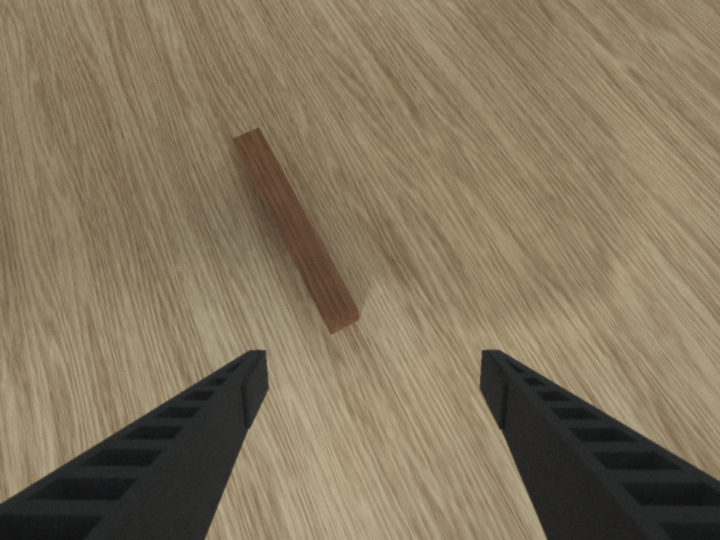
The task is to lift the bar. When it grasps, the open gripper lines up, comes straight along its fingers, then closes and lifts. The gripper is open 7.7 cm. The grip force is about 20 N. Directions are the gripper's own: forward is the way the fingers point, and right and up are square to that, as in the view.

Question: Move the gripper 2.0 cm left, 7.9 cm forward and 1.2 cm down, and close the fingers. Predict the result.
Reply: It slips out as the fingers close.

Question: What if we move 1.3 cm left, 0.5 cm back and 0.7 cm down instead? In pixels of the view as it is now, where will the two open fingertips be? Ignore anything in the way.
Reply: (231, 392) and (446, 392)

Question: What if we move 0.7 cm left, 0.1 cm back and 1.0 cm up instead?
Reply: (244, 346) and (461, 346)

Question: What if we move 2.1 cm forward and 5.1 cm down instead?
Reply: (287, 451) and (461, 452)

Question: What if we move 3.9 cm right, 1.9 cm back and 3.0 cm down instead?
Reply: (374, 479) and (609, 481)

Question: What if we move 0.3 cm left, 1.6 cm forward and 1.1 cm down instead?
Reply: (271, 376) and (461, 376)

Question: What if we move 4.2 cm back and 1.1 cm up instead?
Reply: (224, 407) and (526, 408)

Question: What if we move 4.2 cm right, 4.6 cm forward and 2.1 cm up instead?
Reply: (380, 280) and (549, 278)

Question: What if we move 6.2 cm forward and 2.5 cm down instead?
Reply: (300, 356) and (446, 356)
